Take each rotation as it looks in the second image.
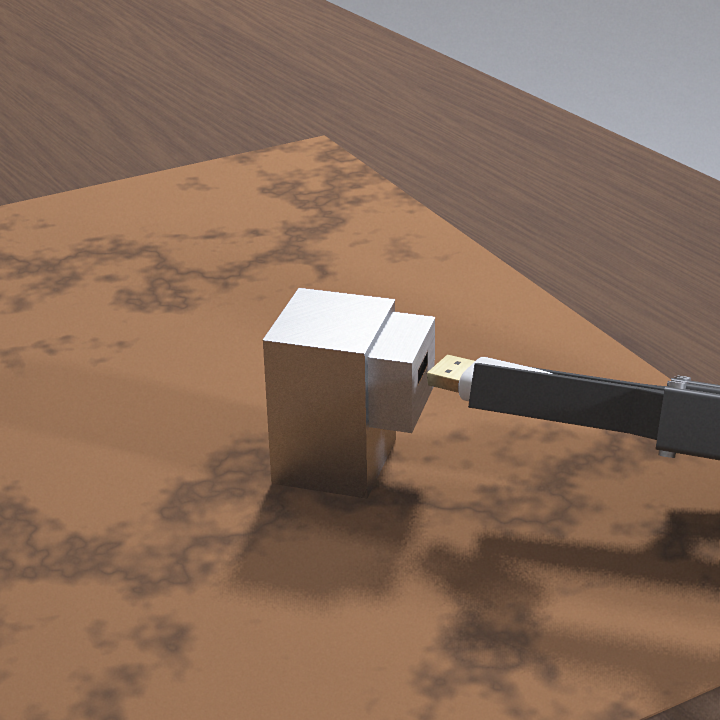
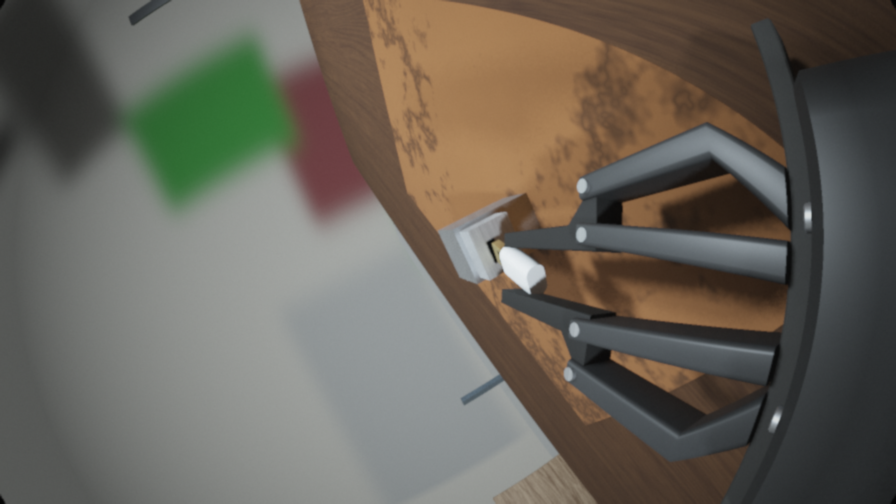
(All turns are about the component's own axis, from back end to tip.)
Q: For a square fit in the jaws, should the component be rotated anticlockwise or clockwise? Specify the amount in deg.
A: Clockwise, 31°
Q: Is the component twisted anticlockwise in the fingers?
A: Yes
